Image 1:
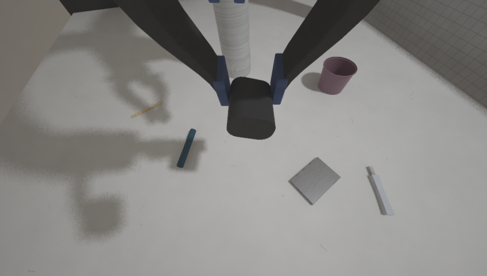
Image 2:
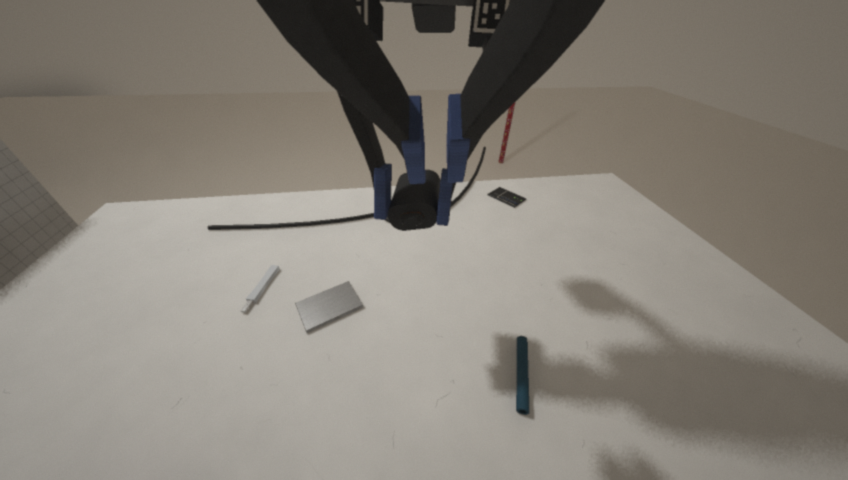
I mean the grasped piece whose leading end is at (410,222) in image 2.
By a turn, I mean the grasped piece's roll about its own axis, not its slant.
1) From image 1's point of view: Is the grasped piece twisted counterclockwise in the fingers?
No
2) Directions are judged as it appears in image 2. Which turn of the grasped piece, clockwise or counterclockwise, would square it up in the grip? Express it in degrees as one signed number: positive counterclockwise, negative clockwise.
-15
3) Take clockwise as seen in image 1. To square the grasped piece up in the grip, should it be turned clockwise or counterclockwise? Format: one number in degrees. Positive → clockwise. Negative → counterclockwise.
-15
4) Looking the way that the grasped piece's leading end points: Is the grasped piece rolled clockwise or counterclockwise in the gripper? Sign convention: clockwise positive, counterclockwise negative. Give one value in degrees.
15
